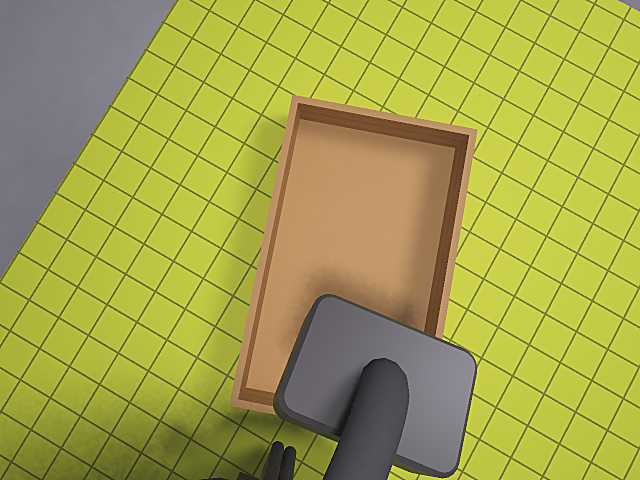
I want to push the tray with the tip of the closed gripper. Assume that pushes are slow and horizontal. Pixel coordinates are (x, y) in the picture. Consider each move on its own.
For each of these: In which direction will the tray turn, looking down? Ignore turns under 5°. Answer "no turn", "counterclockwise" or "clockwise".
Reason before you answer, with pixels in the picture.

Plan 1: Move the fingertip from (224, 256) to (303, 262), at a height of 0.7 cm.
Center of mass: (353, 264)
Looking along the push, its line passes 0.1 cm right of the center of mass.
That leaves almost no lever to turn it.
Answer: no turn

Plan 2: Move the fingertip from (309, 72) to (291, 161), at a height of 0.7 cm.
Center of mass: (353, 264)
Looking along the push, its line passes 4.8 cm right of the center of mass.
Pushing on the right turns it counterclockwise.
Answer: counterclockwise

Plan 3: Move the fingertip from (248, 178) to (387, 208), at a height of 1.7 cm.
Center of mass: (353, 264)
Looking along the push, its line passes 3.5 cm left of the center of mass.
Pushing on the left turns it clockwise.
Answer: clockwise

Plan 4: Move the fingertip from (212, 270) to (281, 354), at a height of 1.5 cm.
Center of mass: (353, 264)
Looking along the push, its line passes 6.4 cm right of the center of mass.
Pushing on the right turns it counterclockwise.
Answer: counterclockwise

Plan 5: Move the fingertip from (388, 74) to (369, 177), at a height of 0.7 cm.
Center of mass: (353, 264)
The line of the push goes through the center of mass.
That leaves almost no lever to turn it.
Answer: no turn

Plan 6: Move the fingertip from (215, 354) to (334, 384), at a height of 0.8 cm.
Center of mass: (353, 264)
Looking along the push, its line passes 6.9 cm right of the center of mass.
Pushing on the right turns it counterclockwise.
Answer: counterclockwise
